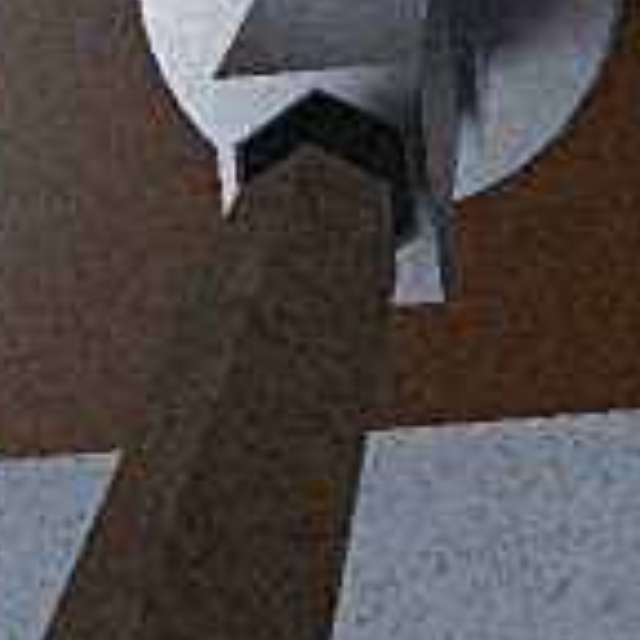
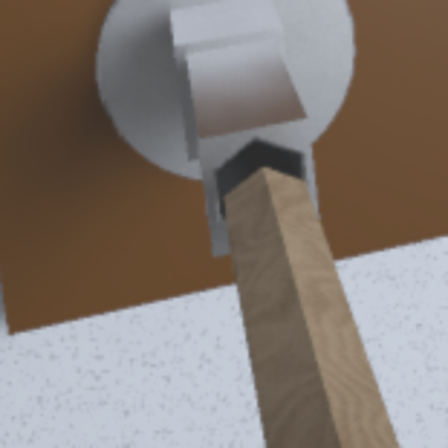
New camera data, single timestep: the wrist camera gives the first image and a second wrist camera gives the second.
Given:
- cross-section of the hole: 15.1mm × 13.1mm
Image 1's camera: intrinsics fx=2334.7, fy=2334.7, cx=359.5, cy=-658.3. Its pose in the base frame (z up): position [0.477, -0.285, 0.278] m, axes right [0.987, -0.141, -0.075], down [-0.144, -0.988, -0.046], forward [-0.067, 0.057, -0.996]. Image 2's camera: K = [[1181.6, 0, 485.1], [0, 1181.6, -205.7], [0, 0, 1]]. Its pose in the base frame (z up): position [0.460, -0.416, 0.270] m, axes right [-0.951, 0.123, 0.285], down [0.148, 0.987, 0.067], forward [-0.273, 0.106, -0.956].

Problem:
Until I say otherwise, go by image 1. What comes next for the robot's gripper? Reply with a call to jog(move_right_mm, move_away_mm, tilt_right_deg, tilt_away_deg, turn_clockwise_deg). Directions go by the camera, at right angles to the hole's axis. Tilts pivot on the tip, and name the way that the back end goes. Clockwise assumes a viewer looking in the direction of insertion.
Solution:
jog(-0.2, -0.2, 0, 1, -1)
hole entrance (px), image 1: [326, 190]
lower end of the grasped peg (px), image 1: [316, 234]
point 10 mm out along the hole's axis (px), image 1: [314, 231]
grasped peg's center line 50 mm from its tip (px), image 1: [228, 524]
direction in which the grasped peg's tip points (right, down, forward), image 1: [0.08, 0.06, 0.99]
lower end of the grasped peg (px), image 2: [267, 211]
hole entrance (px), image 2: [261, 187]
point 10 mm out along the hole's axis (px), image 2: [268, 213]
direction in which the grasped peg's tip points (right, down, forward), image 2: [-0.29, -0.08, 0.95]
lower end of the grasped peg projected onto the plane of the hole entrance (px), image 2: [260, 185]
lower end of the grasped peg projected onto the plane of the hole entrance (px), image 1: [327, 193]
